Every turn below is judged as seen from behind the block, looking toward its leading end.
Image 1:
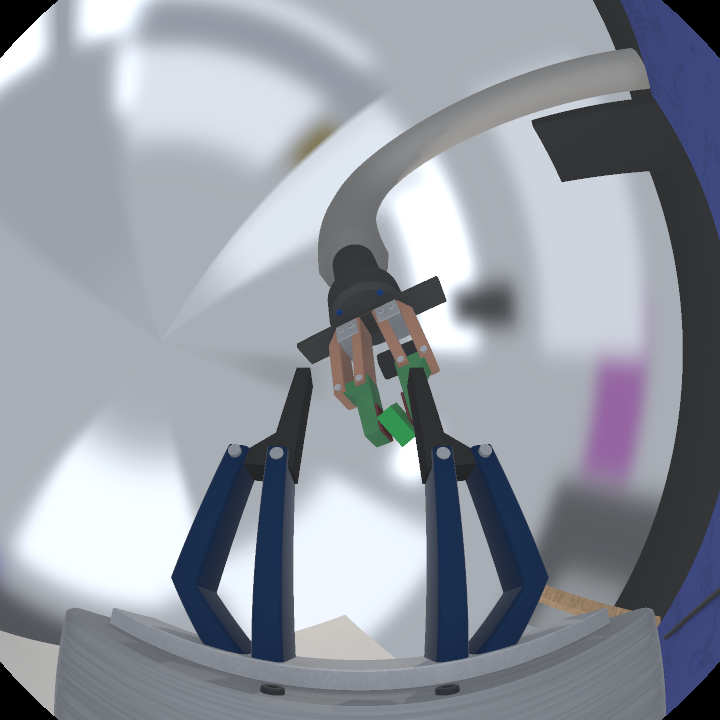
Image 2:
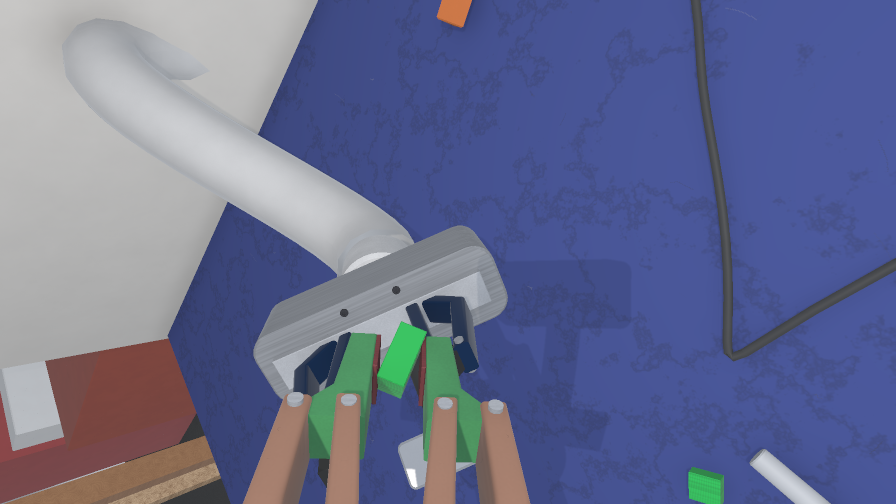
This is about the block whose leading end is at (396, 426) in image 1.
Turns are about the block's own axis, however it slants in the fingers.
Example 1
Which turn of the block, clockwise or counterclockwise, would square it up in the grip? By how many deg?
Counterclockwise, 20°

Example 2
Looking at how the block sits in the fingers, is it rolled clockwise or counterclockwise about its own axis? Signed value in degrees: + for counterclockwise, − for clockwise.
-20
